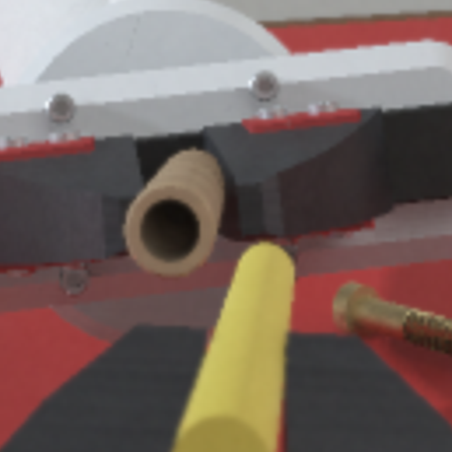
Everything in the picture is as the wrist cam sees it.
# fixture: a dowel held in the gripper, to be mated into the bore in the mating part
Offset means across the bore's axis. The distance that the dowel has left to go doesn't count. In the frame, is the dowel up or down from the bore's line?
It's down from the line in the frame.
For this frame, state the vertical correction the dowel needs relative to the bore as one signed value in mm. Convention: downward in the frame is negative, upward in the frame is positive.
+4 mm
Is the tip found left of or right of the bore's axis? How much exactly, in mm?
Right, 10 mm
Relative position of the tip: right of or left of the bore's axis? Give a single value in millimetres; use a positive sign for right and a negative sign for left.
10
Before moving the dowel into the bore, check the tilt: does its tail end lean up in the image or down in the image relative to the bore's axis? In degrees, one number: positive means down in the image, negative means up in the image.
1
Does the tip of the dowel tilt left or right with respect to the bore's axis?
Right
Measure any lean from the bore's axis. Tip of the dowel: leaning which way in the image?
Right
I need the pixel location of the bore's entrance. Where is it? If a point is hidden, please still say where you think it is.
(170, 230)
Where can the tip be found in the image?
(265, 273)
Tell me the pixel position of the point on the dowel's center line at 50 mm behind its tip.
(240, 387)
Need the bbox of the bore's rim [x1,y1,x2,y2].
[140, 198, 200, 262]
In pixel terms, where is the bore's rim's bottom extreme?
(169, 262)
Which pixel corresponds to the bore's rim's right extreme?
(200, 230)
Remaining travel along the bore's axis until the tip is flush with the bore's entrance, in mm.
Hard to tell when looking along the axis: probably 2 to 20 mm. A look from the side would help.
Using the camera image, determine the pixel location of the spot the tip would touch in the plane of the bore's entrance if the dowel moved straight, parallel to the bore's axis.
(265, 266)
